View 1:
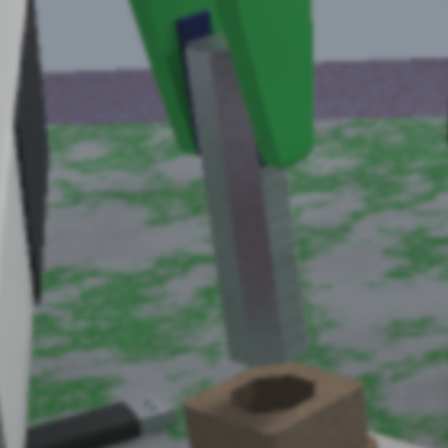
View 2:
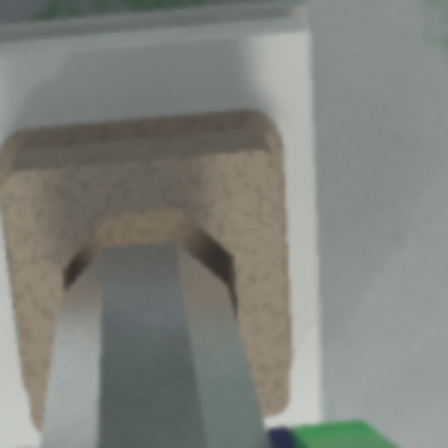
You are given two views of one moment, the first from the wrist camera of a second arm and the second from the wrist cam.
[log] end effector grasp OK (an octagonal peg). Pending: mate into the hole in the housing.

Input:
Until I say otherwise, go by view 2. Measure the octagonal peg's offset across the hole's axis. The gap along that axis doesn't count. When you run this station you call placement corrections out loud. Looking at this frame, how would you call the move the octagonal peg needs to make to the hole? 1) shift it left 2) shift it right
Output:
2
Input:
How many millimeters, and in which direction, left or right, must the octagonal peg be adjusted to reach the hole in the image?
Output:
0.8 mm, right
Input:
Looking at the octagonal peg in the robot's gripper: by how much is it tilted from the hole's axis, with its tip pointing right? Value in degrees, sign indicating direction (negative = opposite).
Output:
0
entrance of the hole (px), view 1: (272, 393)
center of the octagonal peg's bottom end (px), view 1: (269, 349)
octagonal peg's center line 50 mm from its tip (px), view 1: (241, 141)
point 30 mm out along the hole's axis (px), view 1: (256, 274)
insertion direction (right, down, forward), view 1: [0.13, 0.97, 0.22]
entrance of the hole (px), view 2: (151, 299)
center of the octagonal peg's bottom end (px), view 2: (146, 326)
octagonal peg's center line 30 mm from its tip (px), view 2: (152, 417)
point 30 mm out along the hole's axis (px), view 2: (158, 377)
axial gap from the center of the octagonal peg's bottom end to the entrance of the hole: 11.5 mm
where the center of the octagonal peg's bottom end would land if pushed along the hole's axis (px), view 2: (144, 299)
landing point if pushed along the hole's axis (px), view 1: (275, 394)
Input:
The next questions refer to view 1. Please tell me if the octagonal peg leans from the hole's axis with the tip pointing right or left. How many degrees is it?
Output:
0°
